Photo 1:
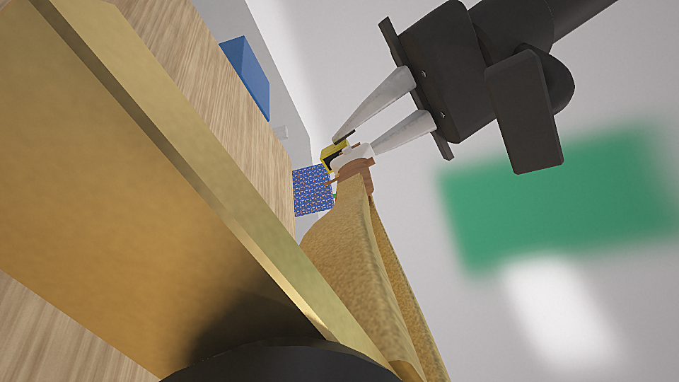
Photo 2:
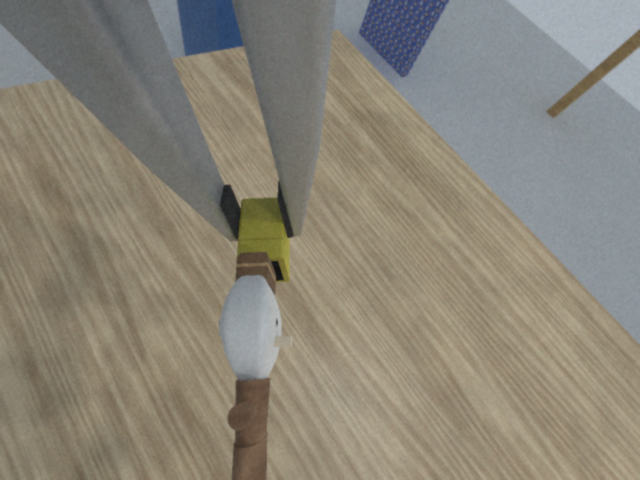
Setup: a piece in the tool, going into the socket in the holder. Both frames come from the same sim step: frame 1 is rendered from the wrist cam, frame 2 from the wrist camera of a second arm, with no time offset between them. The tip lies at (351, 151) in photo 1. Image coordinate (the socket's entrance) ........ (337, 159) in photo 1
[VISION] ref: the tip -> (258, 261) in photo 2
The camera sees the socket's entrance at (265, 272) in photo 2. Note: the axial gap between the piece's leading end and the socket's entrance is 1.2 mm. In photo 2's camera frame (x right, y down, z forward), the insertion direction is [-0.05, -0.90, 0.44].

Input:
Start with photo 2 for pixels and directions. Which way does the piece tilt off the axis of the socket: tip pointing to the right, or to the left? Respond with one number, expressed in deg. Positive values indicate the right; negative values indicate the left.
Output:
0
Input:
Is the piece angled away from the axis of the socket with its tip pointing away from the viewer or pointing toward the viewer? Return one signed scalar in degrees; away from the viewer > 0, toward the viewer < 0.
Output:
-2
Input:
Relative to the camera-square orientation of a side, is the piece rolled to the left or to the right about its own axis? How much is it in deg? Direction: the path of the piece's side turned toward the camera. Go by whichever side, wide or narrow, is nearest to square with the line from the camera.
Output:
Left, 11°
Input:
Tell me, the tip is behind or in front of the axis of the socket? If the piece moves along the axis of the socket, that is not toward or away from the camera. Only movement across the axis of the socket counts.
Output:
In front
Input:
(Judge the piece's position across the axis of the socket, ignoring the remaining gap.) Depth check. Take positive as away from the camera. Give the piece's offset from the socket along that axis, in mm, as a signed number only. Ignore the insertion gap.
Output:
-12.8
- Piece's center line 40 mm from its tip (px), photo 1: (352, 170)
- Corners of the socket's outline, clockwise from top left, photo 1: (322, 159), (345, 147), (351, 159), (329, 171)
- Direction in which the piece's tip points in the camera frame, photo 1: [0.03, -0.45, 0.89]
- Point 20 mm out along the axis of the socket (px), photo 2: (263, 330)
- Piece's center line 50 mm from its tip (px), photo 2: (251, 454)
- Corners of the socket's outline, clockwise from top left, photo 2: (243, 262), (278, 260), (284, 280), (255, 281)
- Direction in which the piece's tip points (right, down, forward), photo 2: [-0.05, -0.91, 0.40]
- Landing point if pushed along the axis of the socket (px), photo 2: (258, 257)
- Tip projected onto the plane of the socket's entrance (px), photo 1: (351, 151)
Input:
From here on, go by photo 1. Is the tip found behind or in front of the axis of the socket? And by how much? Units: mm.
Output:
In front, 5.5 mm
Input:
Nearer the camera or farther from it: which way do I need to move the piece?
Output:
Farther from it.
